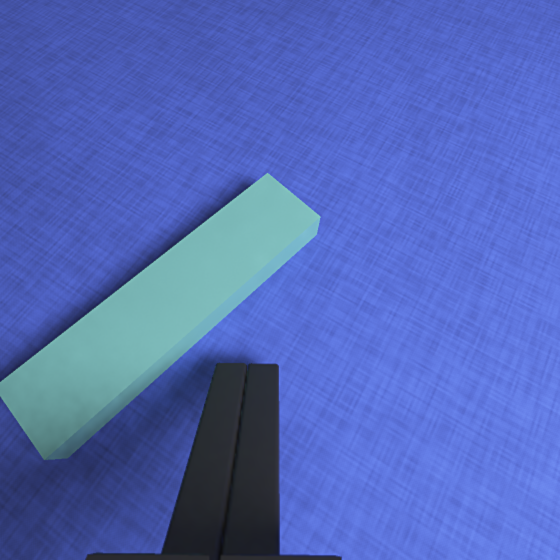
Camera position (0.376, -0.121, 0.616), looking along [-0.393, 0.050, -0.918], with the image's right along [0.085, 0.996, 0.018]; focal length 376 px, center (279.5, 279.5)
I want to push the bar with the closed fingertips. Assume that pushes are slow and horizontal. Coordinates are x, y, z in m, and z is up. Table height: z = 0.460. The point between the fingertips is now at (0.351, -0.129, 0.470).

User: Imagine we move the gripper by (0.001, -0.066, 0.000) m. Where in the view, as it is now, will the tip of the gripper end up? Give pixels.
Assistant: (70, 388)

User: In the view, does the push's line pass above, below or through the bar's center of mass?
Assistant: Below it

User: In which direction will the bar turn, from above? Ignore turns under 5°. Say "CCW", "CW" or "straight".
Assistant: CW

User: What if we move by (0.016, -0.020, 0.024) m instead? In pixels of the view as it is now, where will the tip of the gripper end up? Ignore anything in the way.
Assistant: (180, 414)
